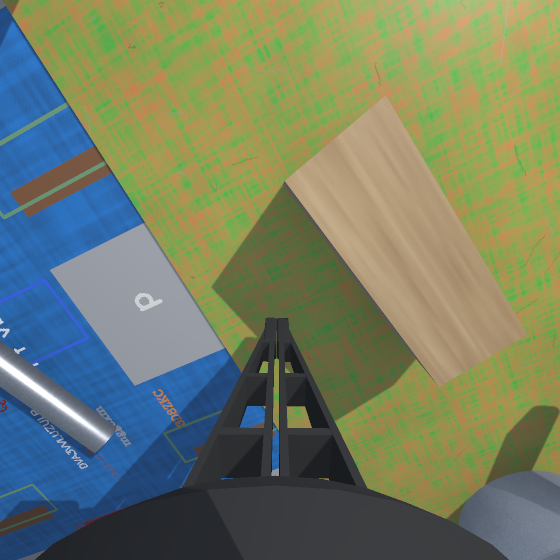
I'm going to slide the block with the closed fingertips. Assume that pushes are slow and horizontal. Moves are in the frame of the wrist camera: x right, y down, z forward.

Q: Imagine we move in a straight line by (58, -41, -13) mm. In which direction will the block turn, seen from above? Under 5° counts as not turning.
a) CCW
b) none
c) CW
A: b
